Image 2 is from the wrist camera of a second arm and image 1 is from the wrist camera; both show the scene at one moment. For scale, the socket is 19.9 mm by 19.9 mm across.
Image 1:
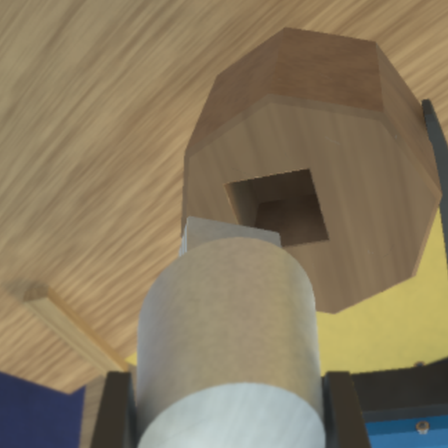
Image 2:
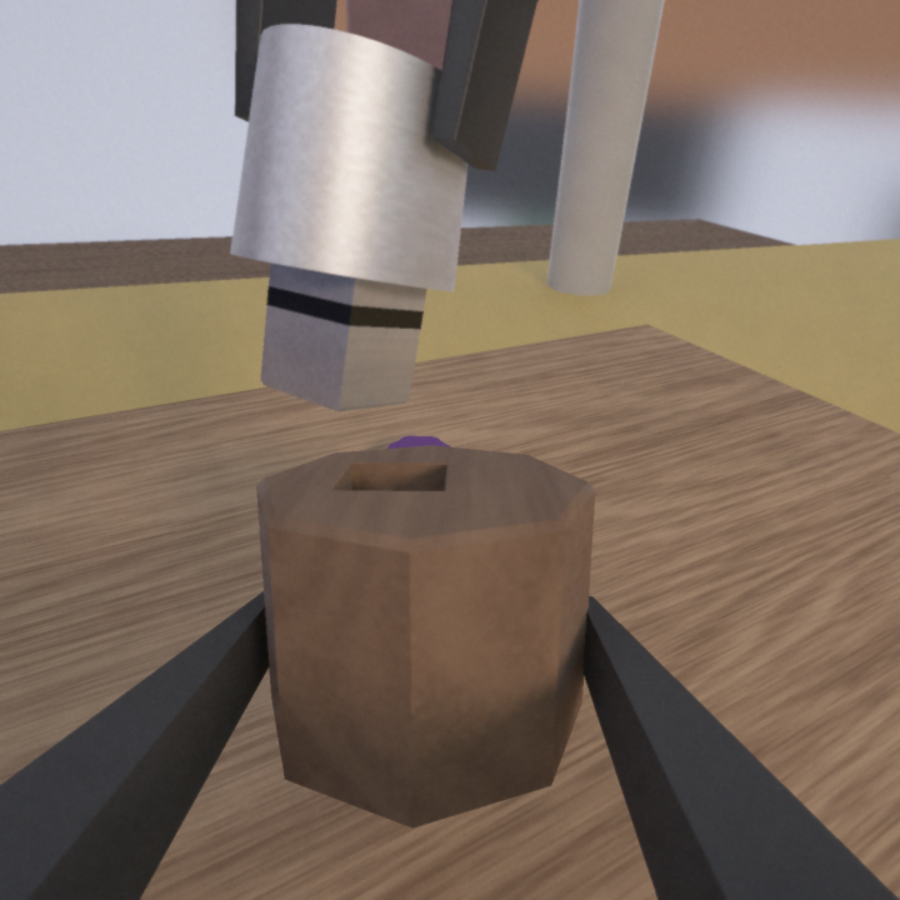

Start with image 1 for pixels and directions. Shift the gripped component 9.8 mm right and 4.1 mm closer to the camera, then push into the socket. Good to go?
No. Swing the gripped component's back end 10° left, pivoting on its tip. Turn it 32° counterclockwise, as seen from its back end. Then make that move, and slide it straight in.

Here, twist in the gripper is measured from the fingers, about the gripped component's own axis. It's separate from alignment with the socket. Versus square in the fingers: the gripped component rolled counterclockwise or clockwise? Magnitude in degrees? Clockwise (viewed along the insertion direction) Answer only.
clockwise, 13°
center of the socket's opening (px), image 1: (277, 212)
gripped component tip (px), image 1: (223, 257)
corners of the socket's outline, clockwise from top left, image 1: (223, 184), (308, 168), (328, 240), (248, 252)
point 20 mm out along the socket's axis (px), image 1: (268, 266)
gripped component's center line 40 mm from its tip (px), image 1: (227, 400)
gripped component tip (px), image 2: (336, 394)
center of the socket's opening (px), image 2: (393, 475)
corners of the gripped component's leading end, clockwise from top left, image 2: (263, 385), (335, 380), (405, 403), (338, 411)
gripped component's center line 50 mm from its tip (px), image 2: (373, 97)
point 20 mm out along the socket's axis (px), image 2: (391, 370)
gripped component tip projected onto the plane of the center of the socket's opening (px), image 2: (339, 473)
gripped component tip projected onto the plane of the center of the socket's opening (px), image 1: (233, 218)
